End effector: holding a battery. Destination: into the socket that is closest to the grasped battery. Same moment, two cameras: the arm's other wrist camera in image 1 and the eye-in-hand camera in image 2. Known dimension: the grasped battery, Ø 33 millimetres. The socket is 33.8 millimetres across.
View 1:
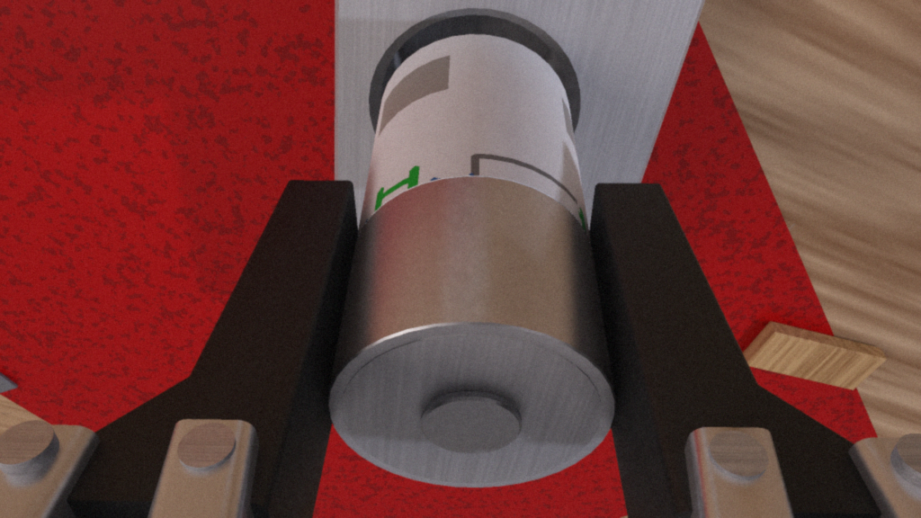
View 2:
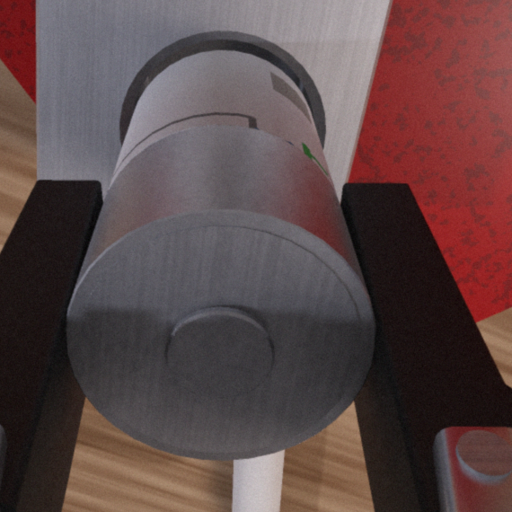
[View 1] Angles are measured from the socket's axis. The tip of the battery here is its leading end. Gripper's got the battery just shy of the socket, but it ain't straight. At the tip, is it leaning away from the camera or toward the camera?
Toward
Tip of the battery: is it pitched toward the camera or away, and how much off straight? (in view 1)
Toward, 2°
